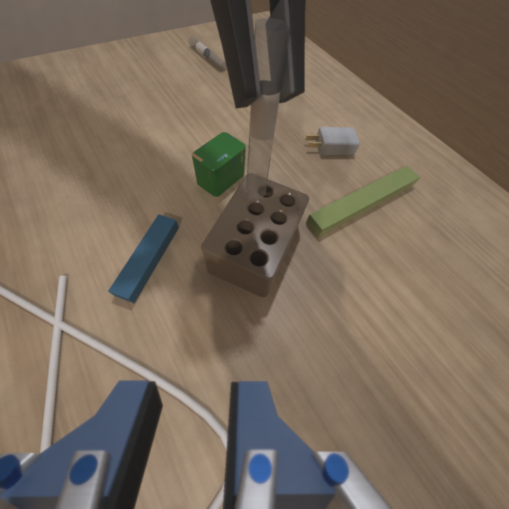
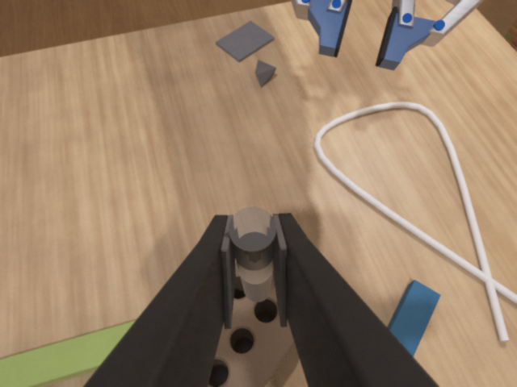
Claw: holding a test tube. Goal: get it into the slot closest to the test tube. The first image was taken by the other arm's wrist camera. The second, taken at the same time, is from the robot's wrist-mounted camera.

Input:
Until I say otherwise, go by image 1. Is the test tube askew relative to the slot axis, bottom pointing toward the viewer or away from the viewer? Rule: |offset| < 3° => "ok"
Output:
Toward
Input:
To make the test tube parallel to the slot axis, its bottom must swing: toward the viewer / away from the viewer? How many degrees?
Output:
Away, 4°
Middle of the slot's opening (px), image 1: [245, 226]
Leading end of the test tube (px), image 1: [255, 192]
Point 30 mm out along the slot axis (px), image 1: [247, 202]
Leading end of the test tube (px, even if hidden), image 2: [257, 288]
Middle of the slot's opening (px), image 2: [265, 310]
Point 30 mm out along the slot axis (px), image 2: [266, 297]
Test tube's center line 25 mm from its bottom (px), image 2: [256, 277]
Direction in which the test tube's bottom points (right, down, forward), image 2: [0.01, 0.42, 0.91]
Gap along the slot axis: 40.5 mm
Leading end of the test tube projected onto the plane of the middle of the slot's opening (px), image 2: [257, 307]
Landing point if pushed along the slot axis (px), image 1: [251, 227]
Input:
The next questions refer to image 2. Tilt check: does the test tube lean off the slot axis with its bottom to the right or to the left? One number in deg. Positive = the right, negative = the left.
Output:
1
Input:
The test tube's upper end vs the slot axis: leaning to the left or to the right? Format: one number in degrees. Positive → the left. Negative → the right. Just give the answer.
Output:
1
